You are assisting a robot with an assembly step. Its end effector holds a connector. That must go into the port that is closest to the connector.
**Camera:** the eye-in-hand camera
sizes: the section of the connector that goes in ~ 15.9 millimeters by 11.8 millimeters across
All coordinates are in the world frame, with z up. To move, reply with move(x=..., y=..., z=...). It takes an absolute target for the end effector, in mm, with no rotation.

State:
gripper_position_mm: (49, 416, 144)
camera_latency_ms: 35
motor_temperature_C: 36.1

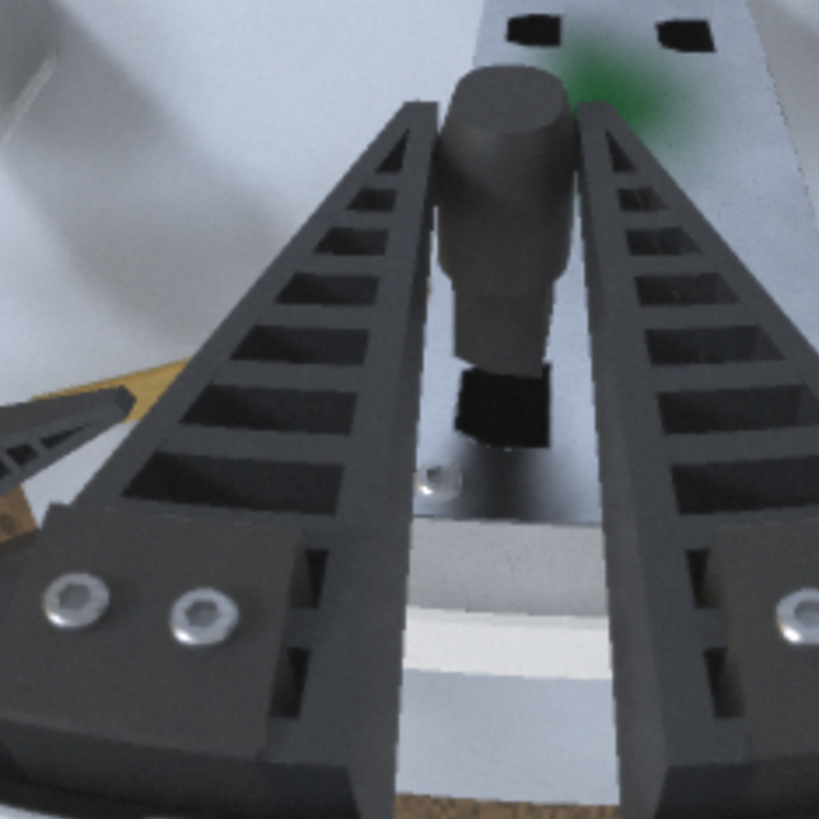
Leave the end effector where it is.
move(x=49, y=416, z=144)
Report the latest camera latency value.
35 ms
